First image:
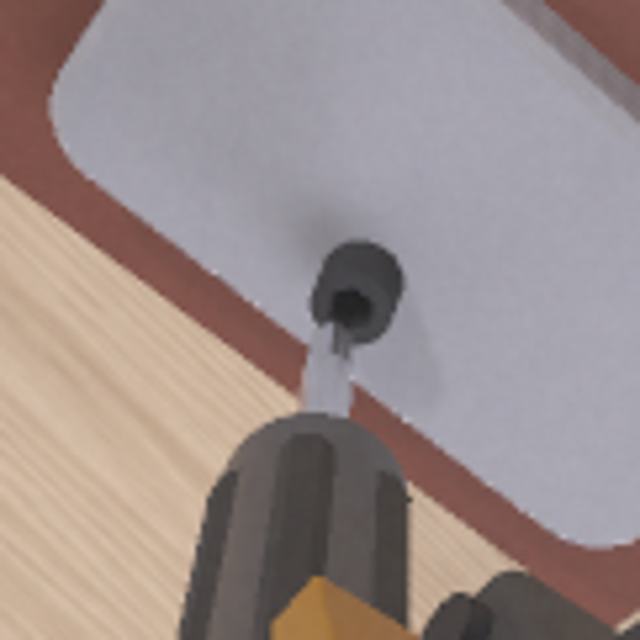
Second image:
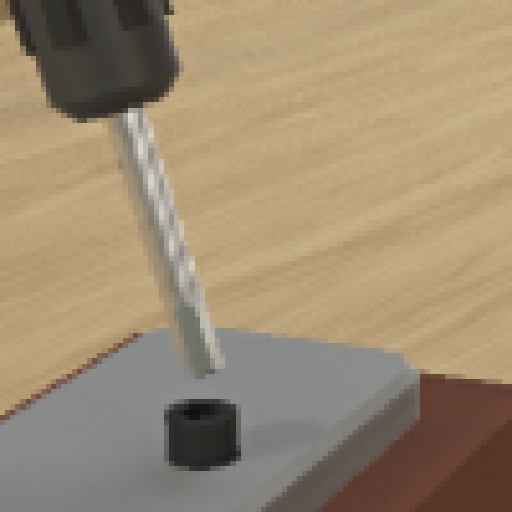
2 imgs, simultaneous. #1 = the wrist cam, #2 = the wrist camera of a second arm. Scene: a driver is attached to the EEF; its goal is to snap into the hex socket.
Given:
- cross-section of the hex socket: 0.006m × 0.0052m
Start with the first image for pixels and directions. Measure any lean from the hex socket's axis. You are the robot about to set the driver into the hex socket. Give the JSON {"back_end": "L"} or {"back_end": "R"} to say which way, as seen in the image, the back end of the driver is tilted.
{"back_end": "R"}
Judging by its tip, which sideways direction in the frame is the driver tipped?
Left
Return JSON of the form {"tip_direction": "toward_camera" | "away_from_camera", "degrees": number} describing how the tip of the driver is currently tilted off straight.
{"tip_direction": "away_from_camera", "degrees": 15}
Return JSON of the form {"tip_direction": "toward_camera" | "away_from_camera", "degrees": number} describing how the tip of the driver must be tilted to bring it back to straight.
{"tip_direction": "toward_camera", "degrees": 15}
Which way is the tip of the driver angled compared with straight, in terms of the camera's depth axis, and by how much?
Away from the camera, 15°
